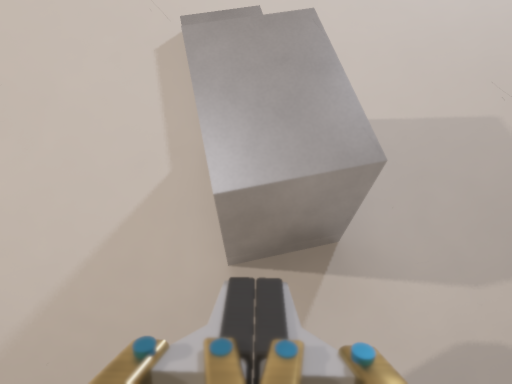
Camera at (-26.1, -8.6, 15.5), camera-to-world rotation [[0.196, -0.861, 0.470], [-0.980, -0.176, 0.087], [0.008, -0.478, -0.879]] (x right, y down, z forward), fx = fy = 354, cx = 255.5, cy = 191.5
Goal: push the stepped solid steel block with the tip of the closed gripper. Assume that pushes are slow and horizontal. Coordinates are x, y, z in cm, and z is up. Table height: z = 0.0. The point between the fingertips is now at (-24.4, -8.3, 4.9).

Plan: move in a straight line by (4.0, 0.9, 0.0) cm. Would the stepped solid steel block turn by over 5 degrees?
No.

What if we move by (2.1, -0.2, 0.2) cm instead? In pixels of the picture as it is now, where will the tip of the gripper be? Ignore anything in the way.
(273, 247)

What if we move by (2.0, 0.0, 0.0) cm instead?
(266, 251)

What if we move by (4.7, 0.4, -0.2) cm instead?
(270, 177)
